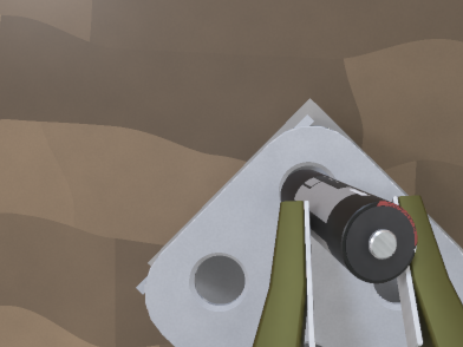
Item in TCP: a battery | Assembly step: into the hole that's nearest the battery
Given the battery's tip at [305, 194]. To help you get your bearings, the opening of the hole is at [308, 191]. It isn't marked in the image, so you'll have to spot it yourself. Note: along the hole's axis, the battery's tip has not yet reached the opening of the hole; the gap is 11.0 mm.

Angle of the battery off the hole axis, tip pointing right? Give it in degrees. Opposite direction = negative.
-15

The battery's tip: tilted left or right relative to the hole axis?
Left

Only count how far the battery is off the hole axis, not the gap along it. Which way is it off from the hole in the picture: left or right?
Left

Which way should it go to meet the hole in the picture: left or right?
Right

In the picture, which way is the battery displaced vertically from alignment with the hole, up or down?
Up

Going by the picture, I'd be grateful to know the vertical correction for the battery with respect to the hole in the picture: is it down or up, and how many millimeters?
Down, 1.0 mm

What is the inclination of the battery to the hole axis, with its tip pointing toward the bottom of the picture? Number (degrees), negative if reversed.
0

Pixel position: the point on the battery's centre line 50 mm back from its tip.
[381, 243]

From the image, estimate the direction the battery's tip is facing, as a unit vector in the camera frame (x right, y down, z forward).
[-0.27, -0.03, 0.96]

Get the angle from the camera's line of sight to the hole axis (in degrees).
9°

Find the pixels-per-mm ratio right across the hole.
3.3

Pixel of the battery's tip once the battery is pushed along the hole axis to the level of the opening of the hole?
[305, 188]
